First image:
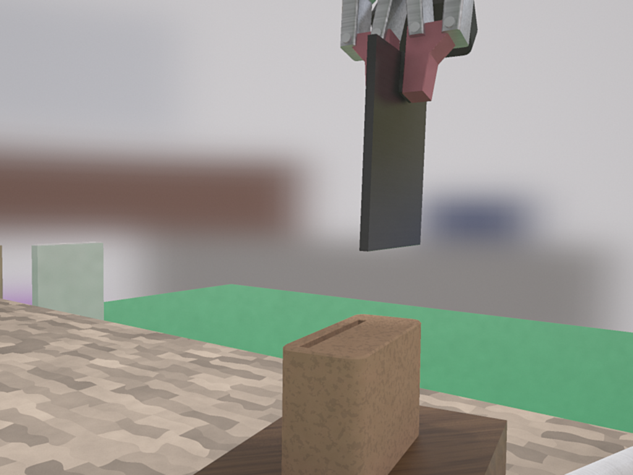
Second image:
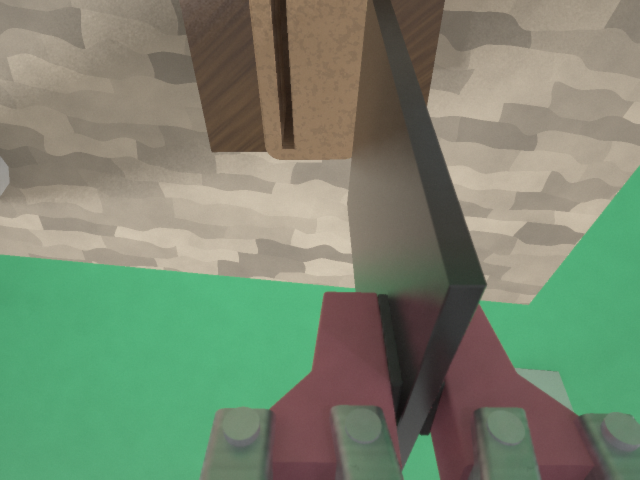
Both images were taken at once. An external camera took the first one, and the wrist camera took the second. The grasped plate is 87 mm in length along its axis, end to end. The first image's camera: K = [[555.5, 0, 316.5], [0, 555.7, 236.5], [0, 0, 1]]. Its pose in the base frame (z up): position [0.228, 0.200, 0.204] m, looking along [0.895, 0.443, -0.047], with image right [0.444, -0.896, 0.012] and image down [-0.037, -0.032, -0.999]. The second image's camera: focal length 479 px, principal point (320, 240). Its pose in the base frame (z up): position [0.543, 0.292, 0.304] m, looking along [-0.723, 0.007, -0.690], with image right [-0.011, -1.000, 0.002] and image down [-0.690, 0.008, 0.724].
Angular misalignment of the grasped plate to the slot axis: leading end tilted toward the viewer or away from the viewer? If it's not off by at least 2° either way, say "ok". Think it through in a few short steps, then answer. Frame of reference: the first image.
If it were straight, the grasped plate would be seen about 86° from end-on
It's seen about 86° from end-on
Its rear end leans 86 - 86 = 0°
Answer: ok

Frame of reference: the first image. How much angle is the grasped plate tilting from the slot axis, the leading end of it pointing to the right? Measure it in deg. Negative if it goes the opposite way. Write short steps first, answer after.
Leading end at (393, 247)
50 mm back along its center line: (397, 137)
If it were straight, that would be at (395, 137)
The difference has a component of 2.6 px to the right
At about 2.23 px/mm, that's 2.6 / 2.23 = 1.2 mm
Its rear end leans asin(1.2 / 50) = 1° that way, so its leading end points to the left
Answer: -1

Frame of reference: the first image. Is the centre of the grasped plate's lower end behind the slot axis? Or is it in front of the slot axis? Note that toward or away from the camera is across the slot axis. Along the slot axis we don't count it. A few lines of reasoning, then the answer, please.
The first image: leading end at (393, 247), slot at (336, 331)
The second image: leading end at (363, 114), slot at (282, 70)
Let g be the gap along the axis, d the offset away from the first image's camera, and s the offset to the right in the first image
s ≈ 25.7 mm
In the first image it looks 38.5 mm out along the axis: 0.98 g + 0.21 d - 0.01 s = 38.5
In the second image it looks 8.4 mm out along the axis: 0.46 g - 0.76 d - 0.46 s = 8.4
Solving: g = 40.1 mm, d = -2.4 mm
Answer: In front

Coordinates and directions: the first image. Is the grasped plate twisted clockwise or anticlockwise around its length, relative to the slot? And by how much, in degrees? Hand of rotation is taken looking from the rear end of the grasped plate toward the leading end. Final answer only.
3° clockwise
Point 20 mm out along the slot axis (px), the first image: (336, 289)
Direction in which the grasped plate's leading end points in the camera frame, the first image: [-0.03, 1.00, 0.05]
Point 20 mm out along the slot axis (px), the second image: (279, 100)
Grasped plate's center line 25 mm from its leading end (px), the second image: (372, 170)
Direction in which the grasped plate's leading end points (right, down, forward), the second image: [-0.02, -0.72, 0.69]
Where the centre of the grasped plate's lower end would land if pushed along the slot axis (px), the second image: (355, 49)
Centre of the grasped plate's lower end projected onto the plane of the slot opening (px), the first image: (391, 334)

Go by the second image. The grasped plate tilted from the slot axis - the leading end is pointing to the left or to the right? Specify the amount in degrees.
1° left

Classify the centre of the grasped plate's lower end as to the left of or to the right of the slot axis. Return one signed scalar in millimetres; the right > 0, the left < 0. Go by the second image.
24.7

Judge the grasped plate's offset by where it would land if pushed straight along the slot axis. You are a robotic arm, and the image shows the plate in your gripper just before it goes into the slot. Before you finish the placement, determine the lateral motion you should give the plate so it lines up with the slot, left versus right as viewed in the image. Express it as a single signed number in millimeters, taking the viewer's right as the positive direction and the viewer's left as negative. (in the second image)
-24.7 mm
